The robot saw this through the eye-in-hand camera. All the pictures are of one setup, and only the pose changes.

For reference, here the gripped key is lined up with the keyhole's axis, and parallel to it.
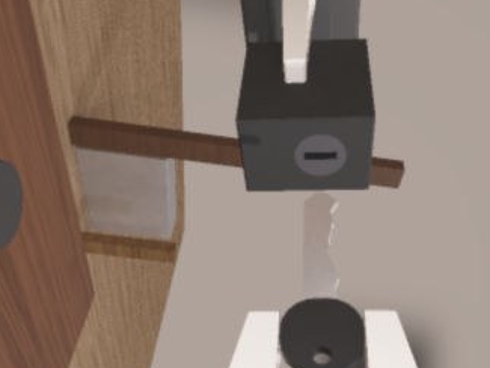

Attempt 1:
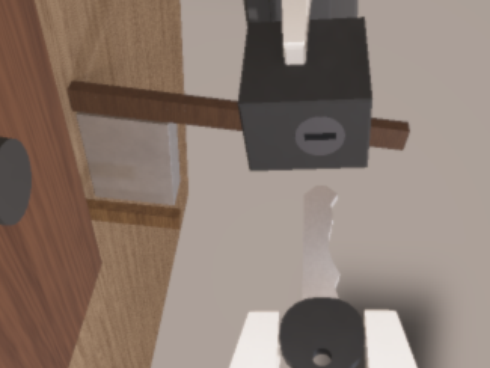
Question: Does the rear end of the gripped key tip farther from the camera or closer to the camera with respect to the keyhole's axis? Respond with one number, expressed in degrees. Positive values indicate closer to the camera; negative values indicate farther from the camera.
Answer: 0

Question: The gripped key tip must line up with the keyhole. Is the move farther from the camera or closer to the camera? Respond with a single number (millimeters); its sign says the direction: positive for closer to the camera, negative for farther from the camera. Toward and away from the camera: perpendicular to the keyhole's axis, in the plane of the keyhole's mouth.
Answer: -4.5

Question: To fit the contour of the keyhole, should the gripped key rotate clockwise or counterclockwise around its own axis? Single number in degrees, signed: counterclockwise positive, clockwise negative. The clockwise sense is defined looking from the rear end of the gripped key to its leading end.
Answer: 1
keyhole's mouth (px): (320, 136)
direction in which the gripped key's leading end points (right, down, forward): [0.03, -0.83, 0.56]

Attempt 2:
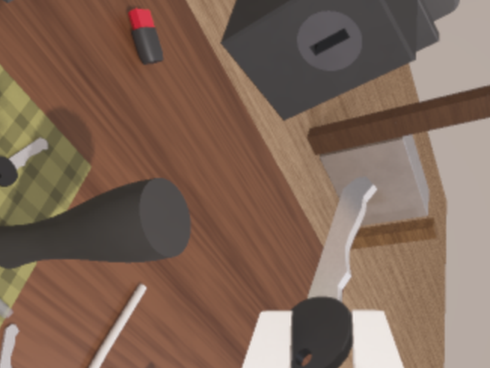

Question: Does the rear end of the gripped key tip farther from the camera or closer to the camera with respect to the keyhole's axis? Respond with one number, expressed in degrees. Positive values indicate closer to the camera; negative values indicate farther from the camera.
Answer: -7

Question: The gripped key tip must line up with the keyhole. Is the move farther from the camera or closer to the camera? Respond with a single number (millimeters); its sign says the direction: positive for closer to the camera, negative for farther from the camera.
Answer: 26.4

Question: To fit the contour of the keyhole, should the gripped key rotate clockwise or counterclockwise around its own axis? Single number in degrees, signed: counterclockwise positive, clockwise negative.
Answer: 2
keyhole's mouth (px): (329, 42)
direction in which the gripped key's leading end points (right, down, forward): [0.30, -0.86, 0.42]
